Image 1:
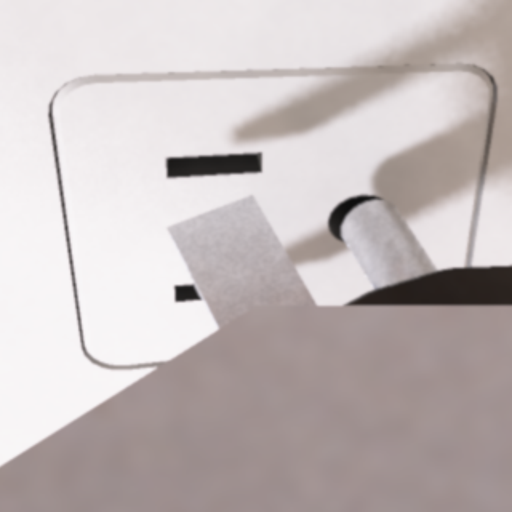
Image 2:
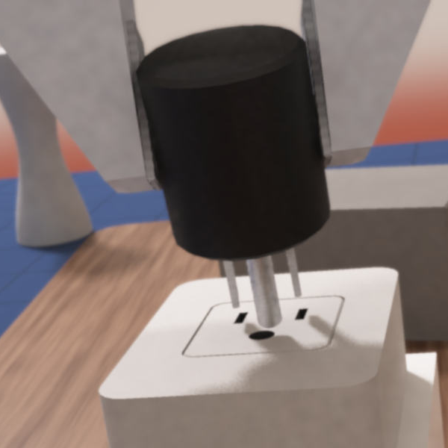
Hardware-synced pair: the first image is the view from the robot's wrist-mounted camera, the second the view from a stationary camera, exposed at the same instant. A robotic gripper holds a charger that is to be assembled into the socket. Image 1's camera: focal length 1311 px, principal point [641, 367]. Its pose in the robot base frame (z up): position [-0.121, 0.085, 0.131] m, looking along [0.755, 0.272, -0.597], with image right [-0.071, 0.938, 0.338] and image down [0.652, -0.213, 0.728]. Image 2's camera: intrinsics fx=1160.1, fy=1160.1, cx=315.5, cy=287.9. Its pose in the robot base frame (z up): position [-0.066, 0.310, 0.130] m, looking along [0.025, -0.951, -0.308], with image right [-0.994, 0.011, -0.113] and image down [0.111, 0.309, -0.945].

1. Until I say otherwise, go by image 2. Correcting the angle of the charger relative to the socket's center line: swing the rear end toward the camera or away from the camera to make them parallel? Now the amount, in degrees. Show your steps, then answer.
If it were straight, the charger would be seen about 71° from end-on
It's seen about 60° from end-on
Its rear end leans 71 - 60 = 11° toward the camera, so its leading end points away from the camera
Answer: Away, 11 degrees
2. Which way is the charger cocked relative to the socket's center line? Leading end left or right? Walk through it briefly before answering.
Leading end at [268, 308]
50 mm back along its center line: [223, 70]
If it were straight, that would be at [234, 57]
The difference has a component of 12.7 px left
At about 5.47 px/mm, that's 12.7 / 5.47 = 2.3 mm
Its rear end leans asin(2.3 / 50) = 3° that way, so its leading end points right
Answer: Right
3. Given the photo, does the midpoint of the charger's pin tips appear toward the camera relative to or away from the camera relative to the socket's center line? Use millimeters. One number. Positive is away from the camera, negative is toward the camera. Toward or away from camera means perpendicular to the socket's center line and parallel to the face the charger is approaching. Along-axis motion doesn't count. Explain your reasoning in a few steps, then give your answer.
Image 2: leading end at [268, 308], socket at [266, 324]
Image 1: leading end at [296, 248], socket at [285, 225]
Let g be the gap along the axis, d the offset away from image 2's camera, and s the offset to the right in image 2
s ≈ 0.8 mm
In image 2 it looks 3.2 mm out along the axis: 0.94 g + 0.33 d = 3.2
In image 1 it looks 0.3 mm across the axis (right is positive): -1.0 d - 0.01 s = 0.3
Solving: g = 3.5 mm, d = -0.3 mm
Answer: -0.3
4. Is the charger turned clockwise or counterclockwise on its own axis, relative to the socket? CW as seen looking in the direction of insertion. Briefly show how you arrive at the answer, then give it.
Across its leading end, its midline runs from [233, 314] to [303, 302]
Matched to the socket, that would run from [233, 310] to [303, 305]
So it's rolled about 13° counterclockwise
Answer: Counterclockwise
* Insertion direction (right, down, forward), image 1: [-0.34, -0.73, 0.60]
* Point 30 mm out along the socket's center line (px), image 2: [247, 179]
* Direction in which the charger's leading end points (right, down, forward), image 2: [0.14, 0.86, 0.49]
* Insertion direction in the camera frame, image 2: [0.11, 0.94, 0.31]
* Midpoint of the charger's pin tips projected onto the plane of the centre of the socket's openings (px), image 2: [270, 324]
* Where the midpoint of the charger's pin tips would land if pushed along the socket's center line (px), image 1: [287, 217]
